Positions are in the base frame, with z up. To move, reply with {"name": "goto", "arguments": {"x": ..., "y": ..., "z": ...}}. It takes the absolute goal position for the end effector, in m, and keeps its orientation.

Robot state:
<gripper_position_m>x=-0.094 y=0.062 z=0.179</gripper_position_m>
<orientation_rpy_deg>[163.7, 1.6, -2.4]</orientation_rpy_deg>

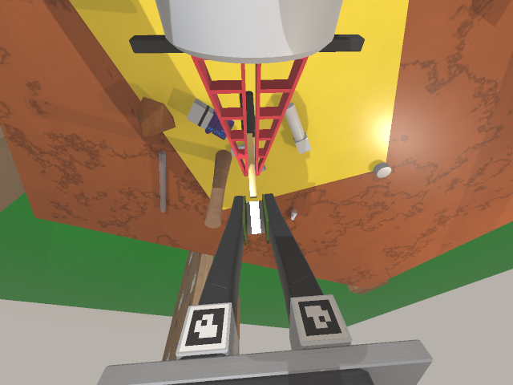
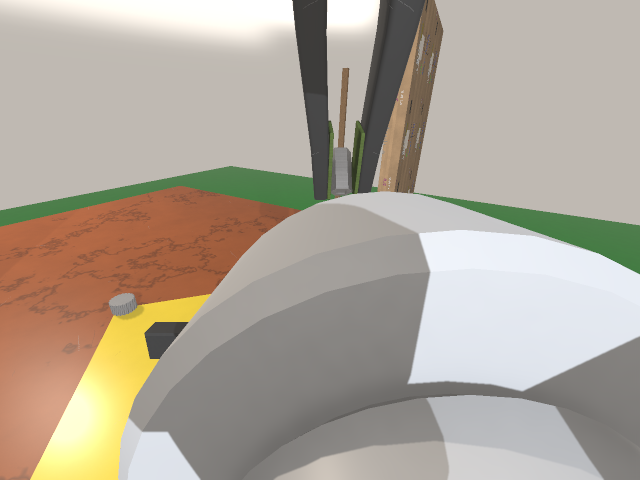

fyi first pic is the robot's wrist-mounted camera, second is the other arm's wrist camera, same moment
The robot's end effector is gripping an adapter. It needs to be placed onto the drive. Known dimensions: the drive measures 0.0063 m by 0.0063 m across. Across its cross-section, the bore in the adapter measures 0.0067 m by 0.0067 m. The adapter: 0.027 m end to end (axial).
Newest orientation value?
[163.7, 1.6, -2.4]
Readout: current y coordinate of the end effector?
0.062
